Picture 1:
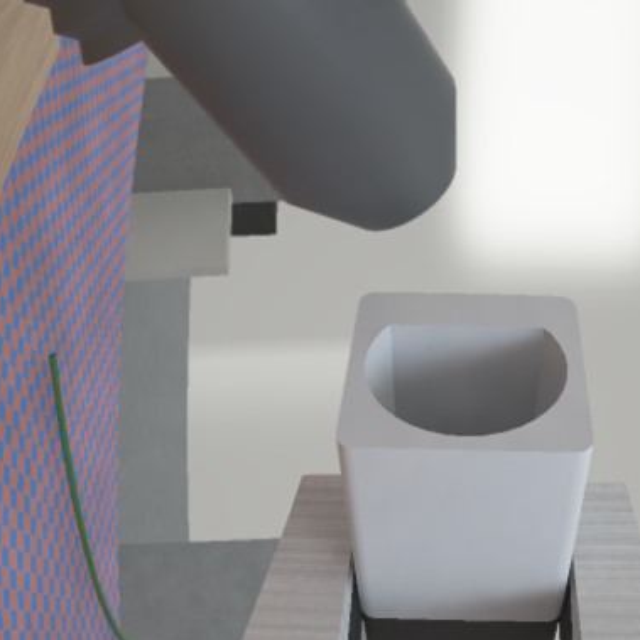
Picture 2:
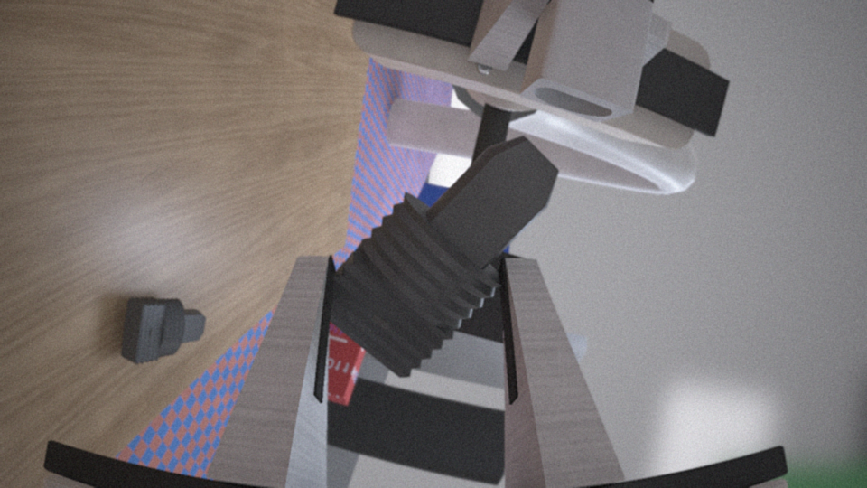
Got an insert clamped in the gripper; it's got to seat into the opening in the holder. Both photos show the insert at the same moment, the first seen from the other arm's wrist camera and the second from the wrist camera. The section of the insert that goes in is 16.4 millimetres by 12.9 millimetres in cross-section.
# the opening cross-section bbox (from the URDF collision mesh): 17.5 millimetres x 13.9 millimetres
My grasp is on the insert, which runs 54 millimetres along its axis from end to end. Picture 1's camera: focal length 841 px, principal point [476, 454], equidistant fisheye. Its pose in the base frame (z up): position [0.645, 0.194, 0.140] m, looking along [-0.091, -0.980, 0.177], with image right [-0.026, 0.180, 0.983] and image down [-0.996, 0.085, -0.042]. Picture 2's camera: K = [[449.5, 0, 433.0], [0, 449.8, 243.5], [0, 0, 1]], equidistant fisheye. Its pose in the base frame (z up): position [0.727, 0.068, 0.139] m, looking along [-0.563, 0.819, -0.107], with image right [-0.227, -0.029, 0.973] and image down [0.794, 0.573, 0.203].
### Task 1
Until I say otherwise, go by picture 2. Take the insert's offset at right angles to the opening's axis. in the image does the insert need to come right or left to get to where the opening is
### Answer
right
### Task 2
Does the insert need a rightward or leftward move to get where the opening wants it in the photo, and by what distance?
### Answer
Rightward, 3.6 mm
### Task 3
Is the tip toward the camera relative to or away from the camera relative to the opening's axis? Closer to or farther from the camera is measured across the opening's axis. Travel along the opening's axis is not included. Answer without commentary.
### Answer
Toward
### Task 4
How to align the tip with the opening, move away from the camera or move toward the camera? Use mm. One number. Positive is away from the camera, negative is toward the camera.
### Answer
7.9
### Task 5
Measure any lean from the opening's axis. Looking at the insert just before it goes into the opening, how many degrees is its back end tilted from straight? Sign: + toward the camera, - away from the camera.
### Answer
-3°
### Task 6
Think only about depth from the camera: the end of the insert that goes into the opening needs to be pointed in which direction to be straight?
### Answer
Away from the camera
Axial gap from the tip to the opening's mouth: 13.5 mm
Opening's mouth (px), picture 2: [572, 102]
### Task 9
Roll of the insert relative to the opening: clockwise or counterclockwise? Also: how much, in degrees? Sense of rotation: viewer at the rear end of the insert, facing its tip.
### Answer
0 degrees
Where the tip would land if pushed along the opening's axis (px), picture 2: [557, 88]
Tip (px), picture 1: [403, 186]
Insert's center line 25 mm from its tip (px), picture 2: [452, 242]
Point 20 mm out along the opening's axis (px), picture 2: [549, 192]
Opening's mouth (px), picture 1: [466, 363]
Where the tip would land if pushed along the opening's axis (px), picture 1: [407, 314]
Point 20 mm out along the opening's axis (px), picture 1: [471, 153]
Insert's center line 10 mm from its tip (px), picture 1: [338, 98]
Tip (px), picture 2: [541, 153]
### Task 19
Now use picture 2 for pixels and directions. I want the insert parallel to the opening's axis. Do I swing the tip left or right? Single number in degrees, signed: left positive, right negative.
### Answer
29
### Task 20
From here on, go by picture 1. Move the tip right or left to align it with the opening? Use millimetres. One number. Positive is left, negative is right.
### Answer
-5.2
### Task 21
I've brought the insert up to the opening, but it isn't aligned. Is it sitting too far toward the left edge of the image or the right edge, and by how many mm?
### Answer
The left edge, 5.2 mm
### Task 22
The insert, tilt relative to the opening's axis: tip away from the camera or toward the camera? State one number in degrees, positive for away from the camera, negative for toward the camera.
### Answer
10
